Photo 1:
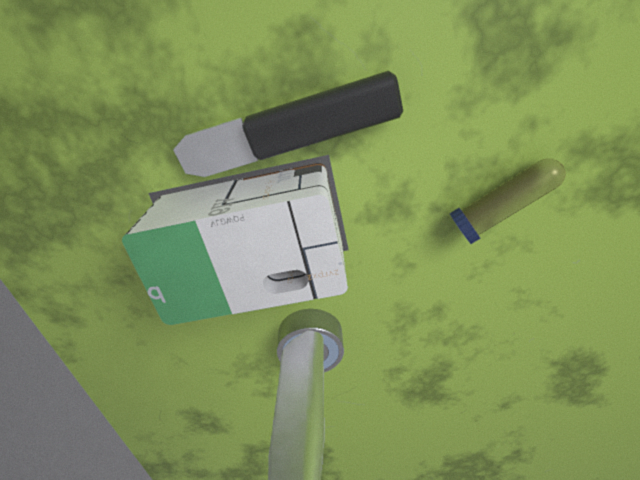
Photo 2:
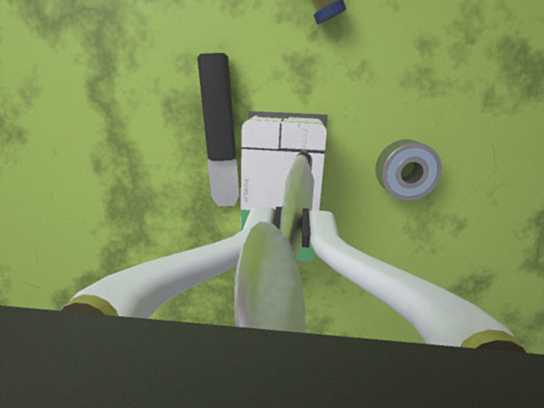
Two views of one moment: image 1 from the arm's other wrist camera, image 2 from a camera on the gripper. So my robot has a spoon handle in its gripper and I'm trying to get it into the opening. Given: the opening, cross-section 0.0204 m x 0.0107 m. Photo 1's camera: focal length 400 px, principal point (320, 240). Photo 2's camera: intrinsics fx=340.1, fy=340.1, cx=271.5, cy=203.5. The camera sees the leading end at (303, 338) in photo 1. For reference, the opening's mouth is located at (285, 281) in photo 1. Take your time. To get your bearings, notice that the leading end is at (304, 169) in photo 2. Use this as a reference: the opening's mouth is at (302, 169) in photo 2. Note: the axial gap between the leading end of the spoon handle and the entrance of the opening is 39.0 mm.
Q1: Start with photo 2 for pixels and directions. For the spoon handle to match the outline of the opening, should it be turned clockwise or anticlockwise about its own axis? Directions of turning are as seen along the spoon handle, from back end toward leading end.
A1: Clockwise
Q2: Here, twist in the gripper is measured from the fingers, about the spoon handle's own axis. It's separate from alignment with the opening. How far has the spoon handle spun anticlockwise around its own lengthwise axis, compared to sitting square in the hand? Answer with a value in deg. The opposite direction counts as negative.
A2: +24
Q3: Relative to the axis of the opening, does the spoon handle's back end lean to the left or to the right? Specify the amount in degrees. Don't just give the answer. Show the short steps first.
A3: Leading end at (304, 169)
50 mm back along its center line: (297, 202)
If it were straight, that would be at (305, 202)
The difference has a component of 8.6 px to the left
At about 2.92 px/mm, that's 8.6 / 2.92 = 2.9 mm
Its back end leans asin(2.9 / 50) = 3° that way, so its leading end points to the right
Answer: 3° left
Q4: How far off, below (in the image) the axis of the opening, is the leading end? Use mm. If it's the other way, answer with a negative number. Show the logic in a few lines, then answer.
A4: Leading end at (304, 169), opening at (302, 169)
Gap along the axis ≈ 39.0 mm
Pushed straight in, it lands at (303, 154)
Its miss has a component of 15.0 px toward the top of the picture
Scale that way ≈ 1.66 px/mm
Offset = 15.0 / 1.66 = 9.0 mm
Answer: -9.0
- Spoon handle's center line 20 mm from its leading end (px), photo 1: (300, 380)
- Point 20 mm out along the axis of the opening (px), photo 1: (282, 310)
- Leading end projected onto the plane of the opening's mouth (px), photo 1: (305, 277)
